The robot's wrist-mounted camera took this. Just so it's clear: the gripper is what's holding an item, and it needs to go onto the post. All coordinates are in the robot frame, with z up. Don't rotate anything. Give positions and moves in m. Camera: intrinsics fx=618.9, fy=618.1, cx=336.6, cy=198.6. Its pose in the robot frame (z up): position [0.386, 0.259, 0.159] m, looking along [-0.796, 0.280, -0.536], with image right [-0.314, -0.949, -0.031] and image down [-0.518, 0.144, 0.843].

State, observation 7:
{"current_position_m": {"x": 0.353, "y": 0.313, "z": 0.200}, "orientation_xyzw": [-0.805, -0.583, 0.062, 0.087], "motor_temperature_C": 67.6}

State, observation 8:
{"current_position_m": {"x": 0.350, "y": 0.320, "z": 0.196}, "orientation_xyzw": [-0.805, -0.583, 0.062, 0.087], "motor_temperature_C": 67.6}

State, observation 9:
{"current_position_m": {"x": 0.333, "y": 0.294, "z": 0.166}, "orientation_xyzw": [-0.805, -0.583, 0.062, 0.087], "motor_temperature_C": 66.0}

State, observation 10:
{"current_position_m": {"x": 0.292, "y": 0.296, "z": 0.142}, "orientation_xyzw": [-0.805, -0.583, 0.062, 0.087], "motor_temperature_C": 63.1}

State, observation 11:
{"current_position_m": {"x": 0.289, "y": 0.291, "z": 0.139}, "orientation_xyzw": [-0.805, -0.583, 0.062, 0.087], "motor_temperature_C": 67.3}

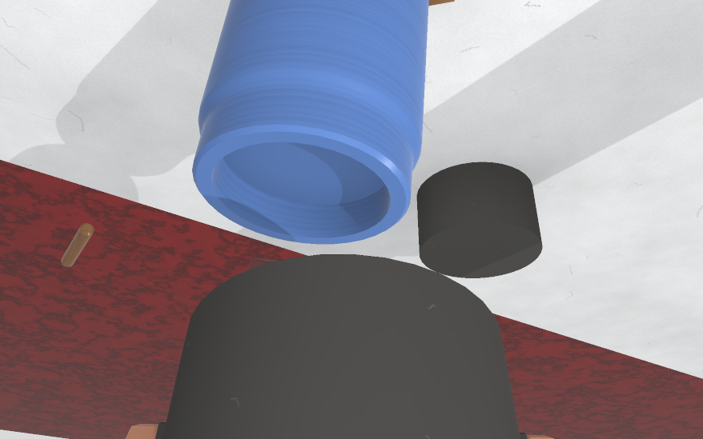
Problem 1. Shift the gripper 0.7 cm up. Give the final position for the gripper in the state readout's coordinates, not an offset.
{"x": 0.289, "y": 0.291, "z": 0.146}

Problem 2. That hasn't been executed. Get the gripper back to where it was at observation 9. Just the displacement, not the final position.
{"x": 0.044, "y": 0.003, "z": 0.027}

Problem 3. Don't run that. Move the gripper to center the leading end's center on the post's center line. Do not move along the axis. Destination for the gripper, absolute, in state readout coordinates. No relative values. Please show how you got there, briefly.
Now at {"x": 0.289, "y": 0.291, "z": 0.139}
Move by {"x": -0.005, "y": 0.015, "z": -0.001}
x: 0.289 - 0.005 = 0.284
y: 0.291 + 0.015 = 0.306
z: 0.139 - 0.001 = 0.138
=> {"x": 0.284, "y": 0.306, "z": 0.138}
